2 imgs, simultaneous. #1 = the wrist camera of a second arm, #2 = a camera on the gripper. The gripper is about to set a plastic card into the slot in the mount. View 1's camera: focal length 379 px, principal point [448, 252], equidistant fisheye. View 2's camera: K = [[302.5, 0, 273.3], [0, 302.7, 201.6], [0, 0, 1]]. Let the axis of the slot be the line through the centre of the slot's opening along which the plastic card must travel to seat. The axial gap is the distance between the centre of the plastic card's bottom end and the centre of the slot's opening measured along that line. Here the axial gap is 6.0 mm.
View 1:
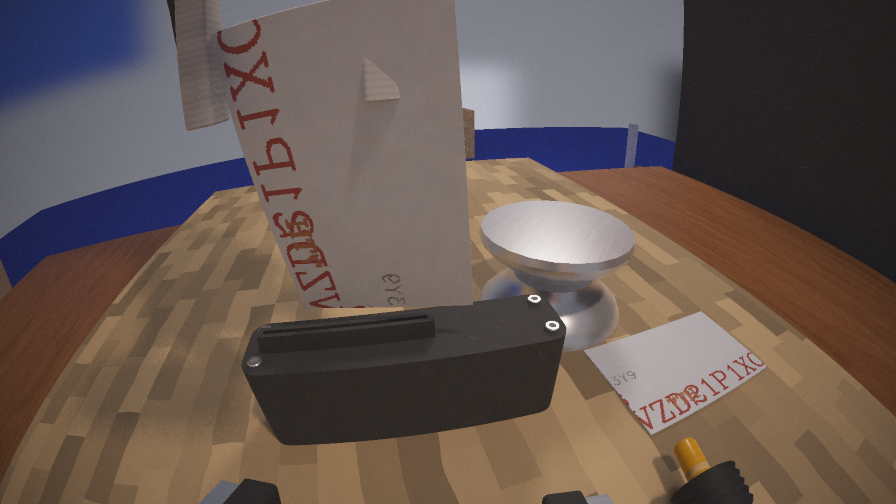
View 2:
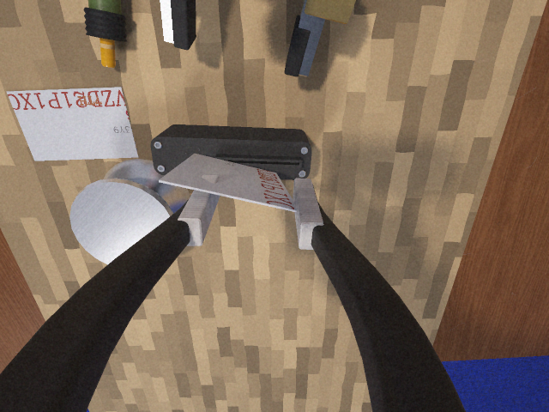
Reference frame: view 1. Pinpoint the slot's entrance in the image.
[342, 325]
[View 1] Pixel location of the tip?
[385, 306]
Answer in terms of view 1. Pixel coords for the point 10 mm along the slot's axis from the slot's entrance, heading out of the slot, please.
[337, 299]
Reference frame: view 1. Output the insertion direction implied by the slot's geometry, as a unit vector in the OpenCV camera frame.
[0.02, 0.89, 0.45]
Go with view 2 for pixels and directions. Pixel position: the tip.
[236, 163]
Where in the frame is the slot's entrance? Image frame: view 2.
[258, 162]
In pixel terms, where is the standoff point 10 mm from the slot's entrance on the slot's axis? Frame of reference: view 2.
[257, 167]
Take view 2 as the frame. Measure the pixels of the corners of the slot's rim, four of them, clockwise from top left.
[218, 159], [298, 162], [298, 165], [218, 162]
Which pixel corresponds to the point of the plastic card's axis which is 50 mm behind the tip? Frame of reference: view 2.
[234, 178]
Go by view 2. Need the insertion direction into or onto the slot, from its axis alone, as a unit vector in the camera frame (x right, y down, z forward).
[0.00, -0.45, 0.89]
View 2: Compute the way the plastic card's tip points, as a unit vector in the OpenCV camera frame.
[-0.10, -0.27, 0.96]
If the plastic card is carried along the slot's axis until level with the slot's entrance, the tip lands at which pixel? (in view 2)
[237, 160]
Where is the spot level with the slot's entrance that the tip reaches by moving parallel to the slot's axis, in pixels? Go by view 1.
[387, 322]
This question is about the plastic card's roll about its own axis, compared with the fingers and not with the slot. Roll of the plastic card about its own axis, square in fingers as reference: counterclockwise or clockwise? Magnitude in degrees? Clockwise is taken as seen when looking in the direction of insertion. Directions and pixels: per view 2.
clockwise, 12°
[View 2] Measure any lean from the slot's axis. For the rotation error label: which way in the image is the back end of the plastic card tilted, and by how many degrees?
Right, 3°
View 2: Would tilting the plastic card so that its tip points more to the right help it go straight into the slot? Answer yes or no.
yes
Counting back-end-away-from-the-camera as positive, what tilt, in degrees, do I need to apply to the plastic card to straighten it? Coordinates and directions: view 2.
12 degrees
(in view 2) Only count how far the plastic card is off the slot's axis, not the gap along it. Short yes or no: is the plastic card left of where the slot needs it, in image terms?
Yes
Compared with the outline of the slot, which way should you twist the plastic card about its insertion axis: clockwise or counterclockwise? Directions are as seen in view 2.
Twist it counterclockwise.
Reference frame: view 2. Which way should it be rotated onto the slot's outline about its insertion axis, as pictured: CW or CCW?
CCW
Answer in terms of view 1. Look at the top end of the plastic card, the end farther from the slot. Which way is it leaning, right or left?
Left
